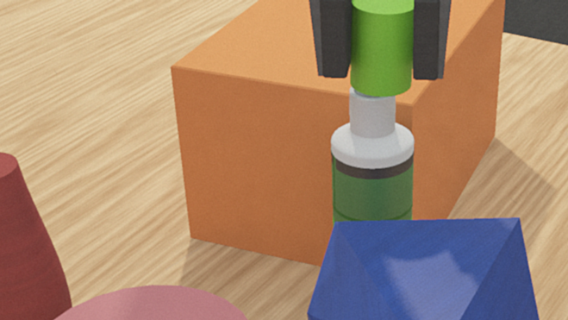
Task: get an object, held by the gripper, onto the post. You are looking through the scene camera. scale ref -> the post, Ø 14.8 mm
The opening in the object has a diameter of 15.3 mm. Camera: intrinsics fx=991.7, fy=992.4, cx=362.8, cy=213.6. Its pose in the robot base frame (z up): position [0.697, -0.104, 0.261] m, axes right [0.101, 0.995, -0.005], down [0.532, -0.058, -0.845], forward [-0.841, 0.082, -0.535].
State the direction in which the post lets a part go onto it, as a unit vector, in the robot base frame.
[0.00, 0.00, -1.00]
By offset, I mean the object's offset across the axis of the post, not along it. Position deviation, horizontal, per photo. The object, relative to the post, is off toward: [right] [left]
Right
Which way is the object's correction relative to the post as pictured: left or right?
Left
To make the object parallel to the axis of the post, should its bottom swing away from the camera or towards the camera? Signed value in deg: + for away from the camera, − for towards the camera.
0.1
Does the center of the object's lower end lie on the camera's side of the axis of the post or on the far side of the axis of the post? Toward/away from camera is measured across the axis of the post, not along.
Camera's side
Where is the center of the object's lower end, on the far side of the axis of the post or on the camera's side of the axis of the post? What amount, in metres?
Camera's side, 0.0043 m
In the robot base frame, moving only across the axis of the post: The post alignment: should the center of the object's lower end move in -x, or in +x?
-x
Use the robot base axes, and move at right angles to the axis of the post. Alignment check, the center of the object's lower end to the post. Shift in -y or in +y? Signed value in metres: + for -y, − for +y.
0.0021
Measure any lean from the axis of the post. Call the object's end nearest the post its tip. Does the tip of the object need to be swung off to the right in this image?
Yes.
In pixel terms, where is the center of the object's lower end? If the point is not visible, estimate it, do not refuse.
(380, 83)
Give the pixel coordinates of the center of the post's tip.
(372, 89)
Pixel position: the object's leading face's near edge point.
(380, 97)
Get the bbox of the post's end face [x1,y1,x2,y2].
[349, 80, 395, 99]
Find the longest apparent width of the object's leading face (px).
62 px
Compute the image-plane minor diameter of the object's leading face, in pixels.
26 px
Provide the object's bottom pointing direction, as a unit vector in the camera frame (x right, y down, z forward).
[-0.03, 0.84, 0.53]
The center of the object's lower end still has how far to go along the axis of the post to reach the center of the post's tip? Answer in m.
0.0040 m
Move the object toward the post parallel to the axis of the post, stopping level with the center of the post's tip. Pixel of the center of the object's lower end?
(380, 95)
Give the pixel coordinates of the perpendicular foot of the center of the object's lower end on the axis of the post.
(372, 78)
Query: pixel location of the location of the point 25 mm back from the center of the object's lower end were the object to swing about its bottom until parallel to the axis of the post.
(381, 7)
